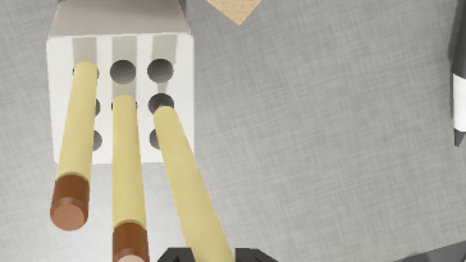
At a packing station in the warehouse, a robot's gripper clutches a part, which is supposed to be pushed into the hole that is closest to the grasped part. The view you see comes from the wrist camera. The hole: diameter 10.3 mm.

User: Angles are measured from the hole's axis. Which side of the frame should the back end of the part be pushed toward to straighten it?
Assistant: Left
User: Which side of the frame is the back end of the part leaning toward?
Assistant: Right
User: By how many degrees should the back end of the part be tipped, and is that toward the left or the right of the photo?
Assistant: 3.2°, toward the left.
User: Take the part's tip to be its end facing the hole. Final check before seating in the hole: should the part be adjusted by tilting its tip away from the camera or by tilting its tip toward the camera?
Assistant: It should be adjusted by tilting its tip 7.5° toward the camera.
